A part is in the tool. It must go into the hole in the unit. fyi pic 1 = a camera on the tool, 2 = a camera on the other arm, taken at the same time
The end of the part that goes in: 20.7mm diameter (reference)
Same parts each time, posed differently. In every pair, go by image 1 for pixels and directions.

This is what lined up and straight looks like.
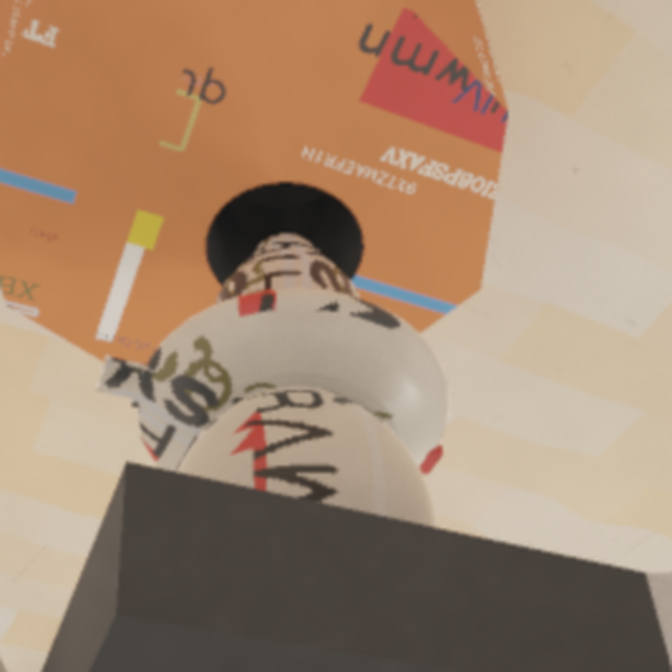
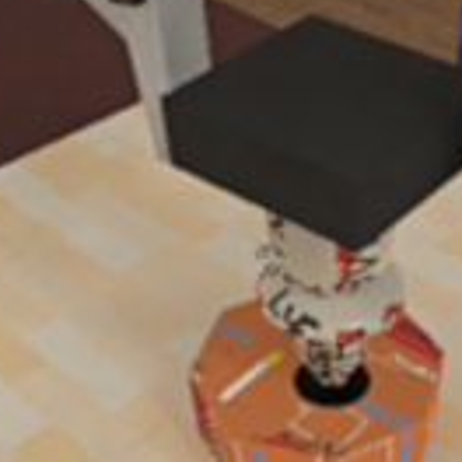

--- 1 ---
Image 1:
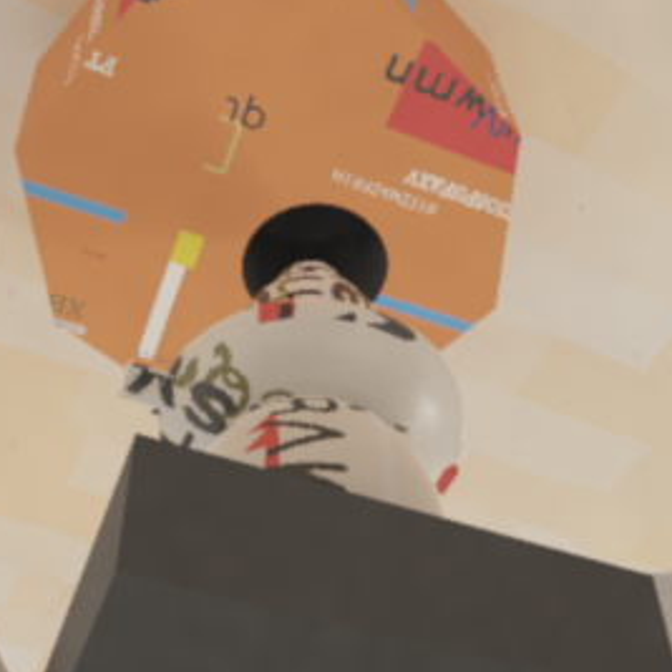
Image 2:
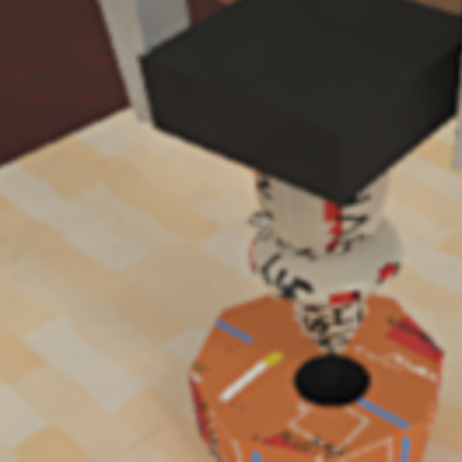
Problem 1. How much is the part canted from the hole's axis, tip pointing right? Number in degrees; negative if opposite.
+3
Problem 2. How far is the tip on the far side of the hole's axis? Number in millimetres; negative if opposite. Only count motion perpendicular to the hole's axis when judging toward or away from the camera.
-4

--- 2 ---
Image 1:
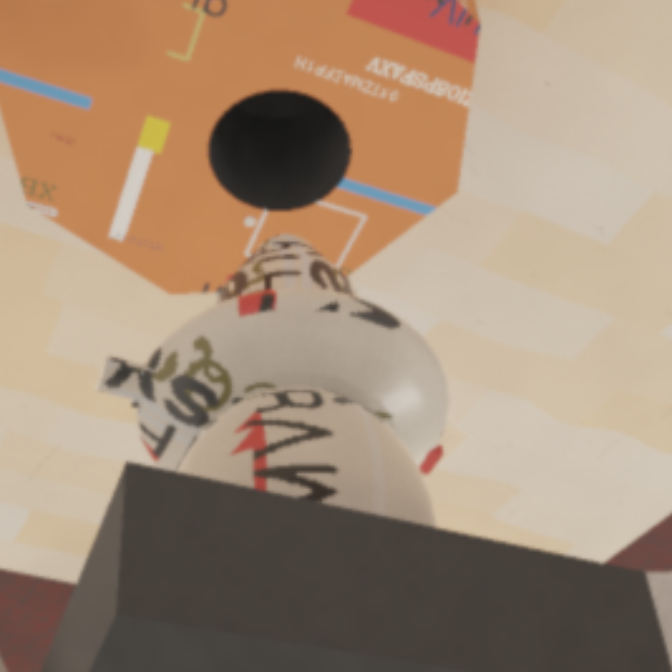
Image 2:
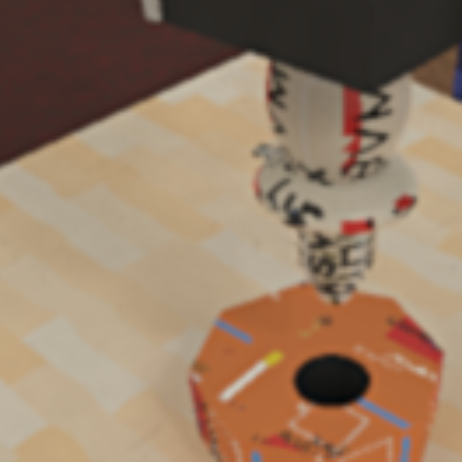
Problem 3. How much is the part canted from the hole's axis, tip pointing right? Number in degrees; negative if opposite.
0
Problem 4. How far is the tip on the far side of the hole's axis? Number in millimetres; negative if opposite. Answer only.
-4

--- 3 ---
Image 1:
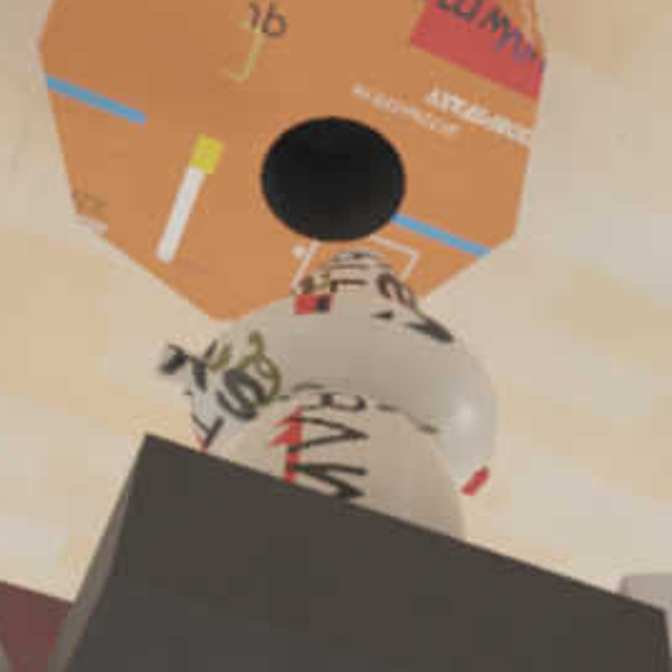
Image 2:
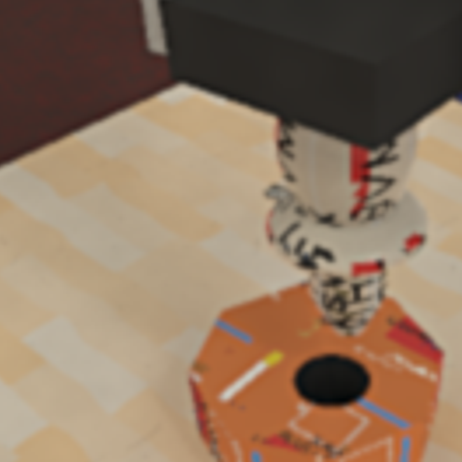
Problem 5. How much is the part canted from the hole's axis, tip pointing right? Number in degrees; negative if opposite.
+2
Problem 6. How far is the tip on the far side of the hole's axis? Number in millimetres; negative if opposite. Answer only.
0

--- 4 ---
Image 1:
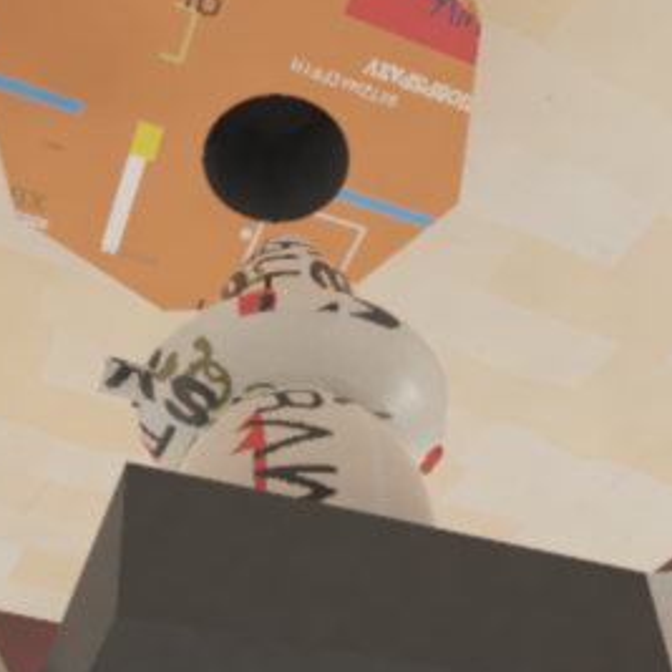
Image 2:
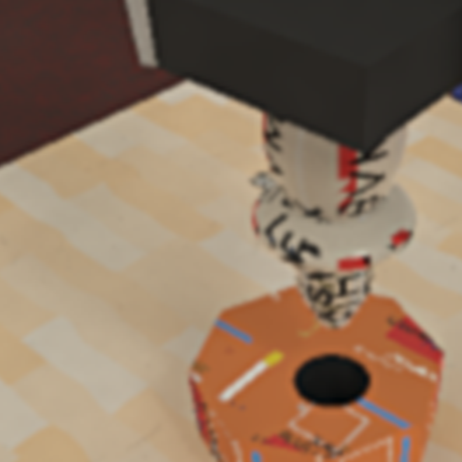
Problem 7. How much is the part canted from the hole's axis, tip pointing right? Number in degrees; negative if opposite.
0
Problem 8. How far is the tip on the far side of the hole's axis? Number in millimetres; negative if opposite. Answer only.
0

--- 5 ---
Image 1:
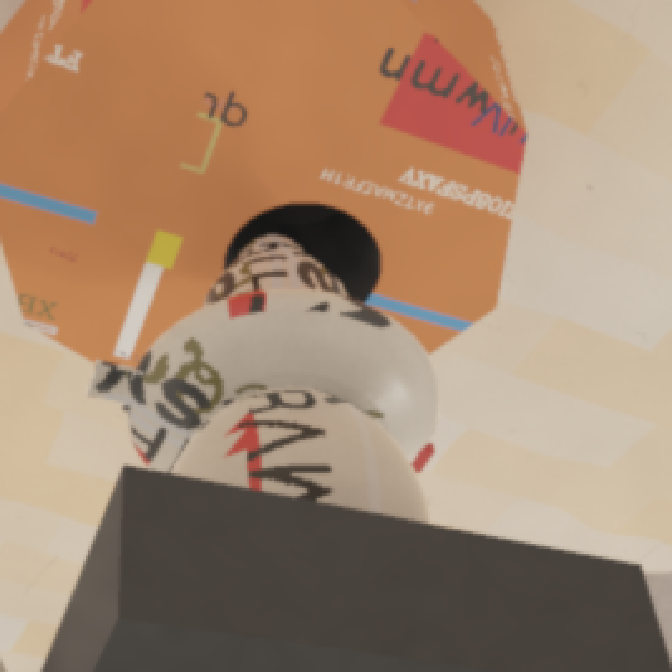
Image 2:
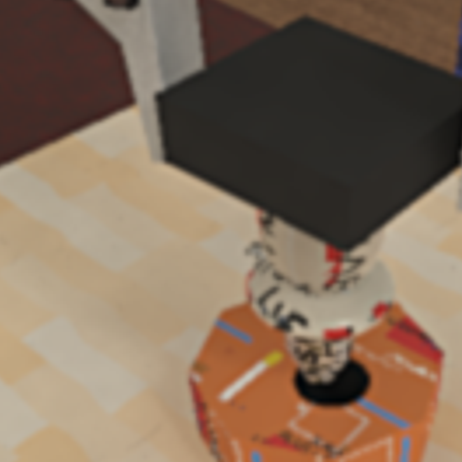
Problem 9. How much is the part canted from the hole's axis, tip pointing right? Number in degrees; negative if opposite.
-2
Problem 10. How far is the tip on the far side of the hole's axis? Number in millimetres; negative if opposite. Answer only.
-2
